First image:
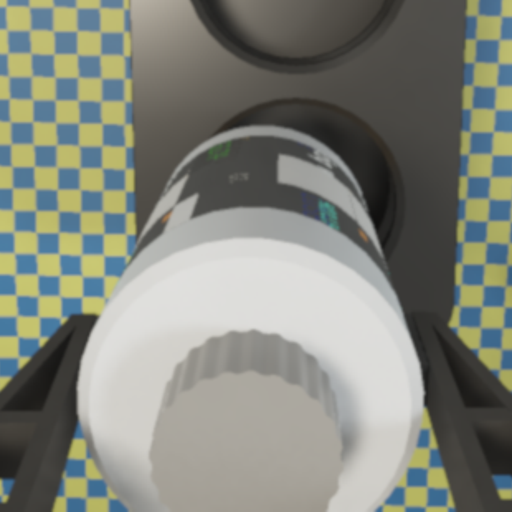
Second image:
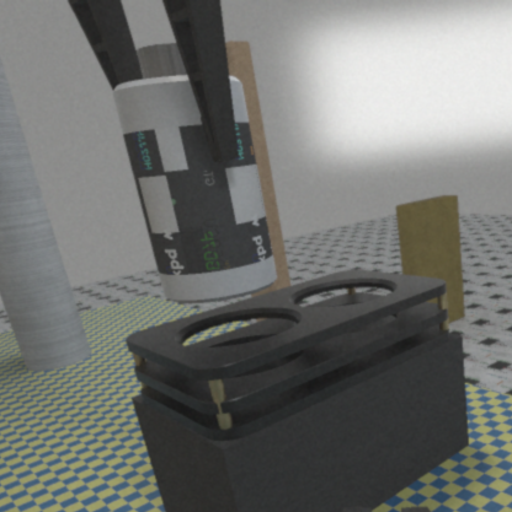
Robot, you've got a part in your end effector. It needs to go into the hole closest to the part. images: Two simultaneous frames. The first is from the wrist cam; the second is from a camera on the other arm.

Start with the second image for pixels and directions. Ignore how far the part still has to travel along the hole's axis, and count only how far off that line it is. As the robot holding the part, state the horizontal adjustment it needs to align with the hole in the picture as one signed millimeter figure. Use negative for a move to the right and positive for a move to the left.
-3.8 mm

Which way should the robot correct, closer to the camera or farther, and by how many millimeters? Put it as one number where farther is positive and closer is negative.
-7.0 mm

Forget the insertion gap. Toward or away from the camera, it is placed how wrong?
Too far away from the camera

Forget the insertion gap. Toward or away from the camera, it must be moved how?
Toward the camera
